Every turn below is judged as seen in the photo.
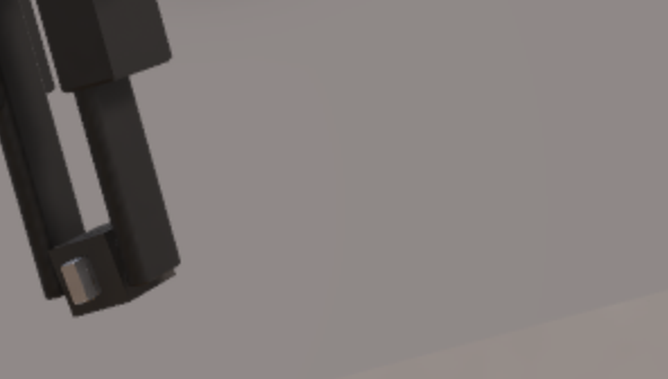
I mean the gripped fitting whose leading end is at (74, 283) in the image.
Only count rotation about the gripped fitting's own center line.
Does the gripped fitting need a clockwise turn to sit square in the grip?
yes
